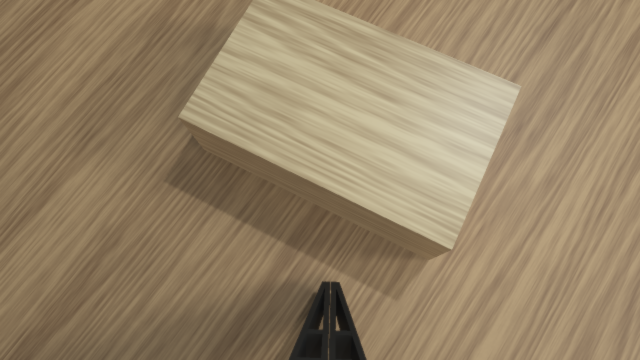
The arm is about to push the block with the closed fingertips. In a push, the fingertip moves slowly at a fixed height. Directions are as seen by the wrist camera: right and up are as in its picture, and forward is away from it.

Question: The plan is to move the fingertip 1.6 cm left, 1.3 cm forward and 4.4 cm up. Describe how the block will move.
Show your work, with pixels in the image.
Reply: The push goes from [330, 293] to [284, 162].
In the image, it goes mostly up.
The center of mass is at [347, 120]. Projected to the push's height, it's at [346, 132].
The push's line passes left of the center of mass.
Pushing up, left of the center of mass, turns it clockwise.
Answer: It slides, and turns clockwise by about 15° (seen from above).
